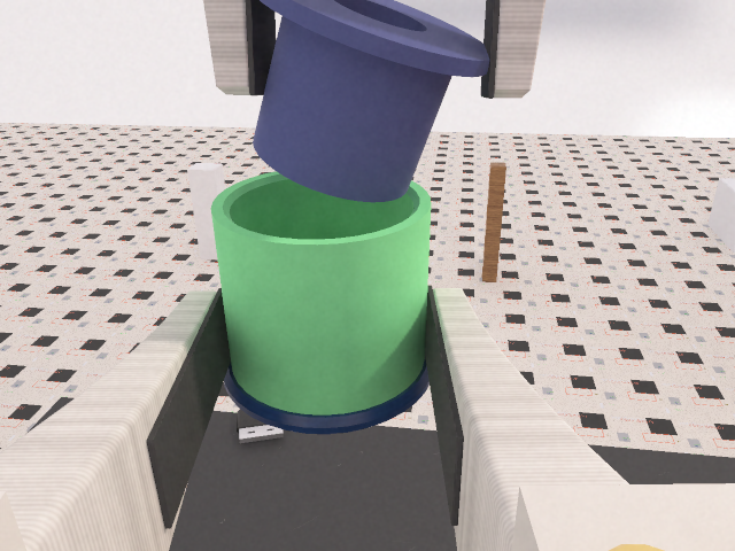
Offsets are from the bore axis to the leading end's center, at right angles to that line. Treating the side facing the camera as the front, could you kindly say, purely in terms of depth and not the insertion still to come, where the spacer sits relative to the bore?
Behind it
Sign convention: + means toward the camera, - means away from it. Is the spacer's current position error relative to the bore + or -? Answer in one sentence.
The error is -.
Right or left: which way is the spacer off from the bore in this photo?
It's off to the right.
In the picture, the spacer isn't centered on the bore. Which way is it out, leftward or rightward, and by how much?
Rightward, 1.7 mm
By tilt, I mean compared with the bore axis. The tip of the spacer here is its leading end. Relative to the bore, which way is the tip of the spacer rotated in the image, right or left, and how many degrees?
Left, 18 degrees
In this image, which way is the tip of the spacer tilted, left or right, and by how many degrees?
Left, 18 degrees
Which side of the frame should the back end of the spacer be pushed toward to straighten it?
Left
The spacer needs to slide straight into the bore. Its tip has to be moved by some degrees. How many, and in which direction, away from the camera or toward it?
6 degrees, toward the camera.
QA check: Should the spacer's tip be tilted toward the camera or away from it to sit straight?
The tip should be tilted 6° toward the camera.
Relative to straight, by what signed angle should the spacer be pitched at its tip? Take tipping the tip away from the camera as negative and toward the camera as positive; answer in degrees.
+6°
